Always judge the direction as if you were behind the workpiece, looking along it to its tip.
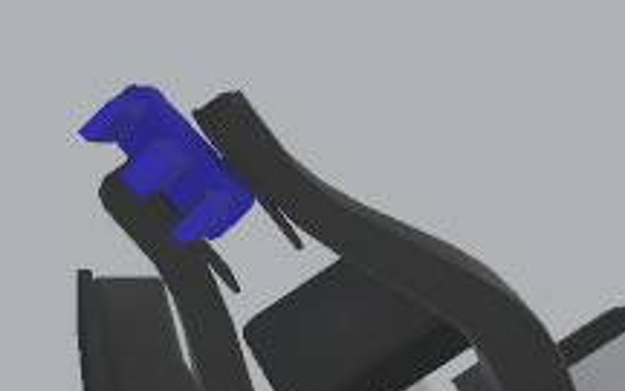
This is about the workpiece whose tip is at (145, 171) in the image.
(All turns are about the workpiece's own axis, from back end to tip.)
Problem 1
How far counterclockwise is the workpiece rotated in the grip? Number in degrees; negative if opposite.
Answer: -8
